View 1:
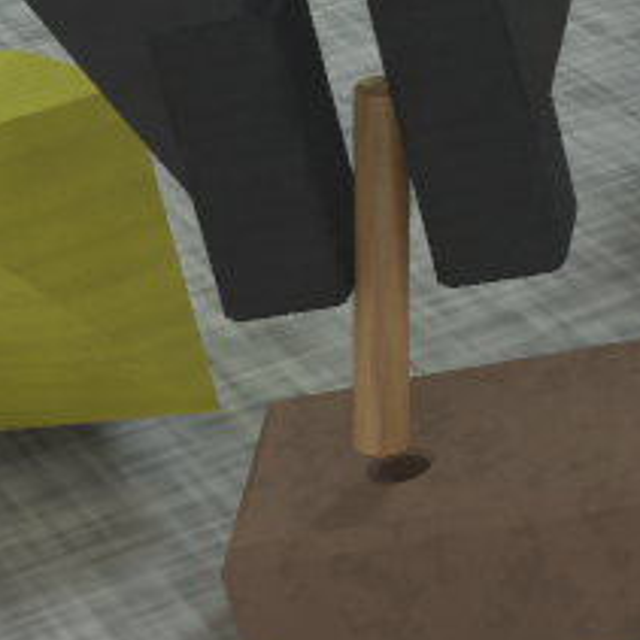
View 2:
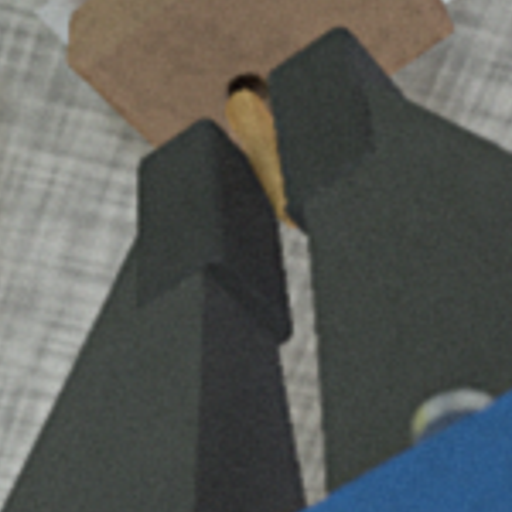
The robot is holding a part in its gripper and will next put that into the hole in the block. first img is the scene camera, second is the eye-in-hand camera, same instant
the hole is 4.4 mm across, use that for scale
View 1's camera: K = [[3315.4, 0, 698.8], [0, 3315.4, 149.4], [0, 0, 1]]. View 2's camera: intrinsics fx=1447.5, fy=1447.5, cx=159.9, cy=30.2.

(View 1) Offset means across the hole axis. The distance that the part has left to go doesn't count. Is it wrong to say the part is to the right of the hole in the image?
Yes
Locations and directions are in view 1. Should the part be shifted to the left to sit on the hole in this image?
No
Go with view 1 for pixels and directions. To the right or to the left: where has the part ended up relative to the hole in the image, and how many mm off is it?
To the left, 1.1 mm
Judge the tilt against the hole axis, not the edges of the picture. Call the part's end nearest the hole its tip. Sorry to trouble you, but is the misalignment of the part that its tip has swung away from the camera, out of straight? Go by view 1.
No
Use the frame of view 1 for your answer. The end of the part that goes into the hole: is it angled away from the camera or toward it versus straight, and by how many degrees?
Toward the camera, 3.3°
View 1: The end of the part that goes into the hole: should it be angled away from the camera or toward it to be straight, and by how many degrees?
Away from the camera, 3.3°
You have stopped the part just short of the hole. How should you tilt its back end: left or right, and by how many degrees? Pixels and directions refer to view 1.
Left, 14.2°
